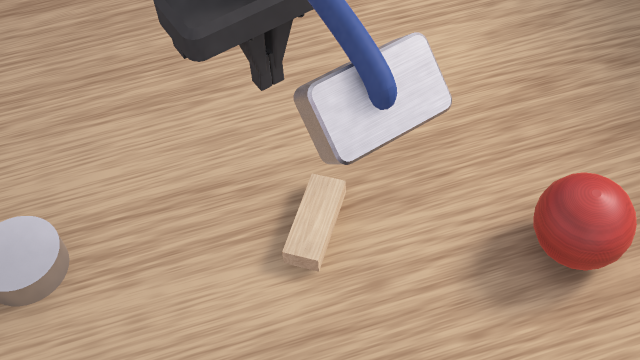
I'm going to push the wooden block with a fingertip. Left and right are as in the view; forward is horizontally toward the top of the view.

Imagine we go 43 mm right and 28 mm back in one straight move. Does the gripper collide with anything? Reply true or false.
false
